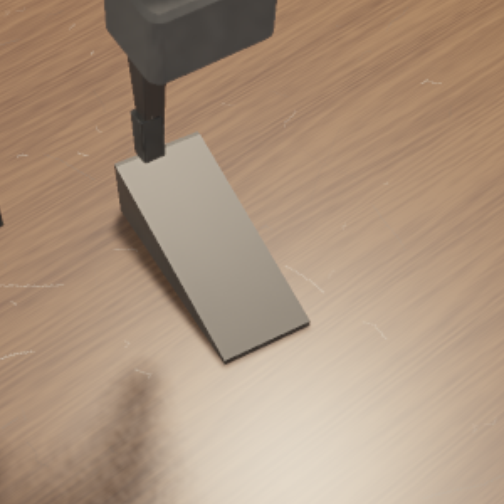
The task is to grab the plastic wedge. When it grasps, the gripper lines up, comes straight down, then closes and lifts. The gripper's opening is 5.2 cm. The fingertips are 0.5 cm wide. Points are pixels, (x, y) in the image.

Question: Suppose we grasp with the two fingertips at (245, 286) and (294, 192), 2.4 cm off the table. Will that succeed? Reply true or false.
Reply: false
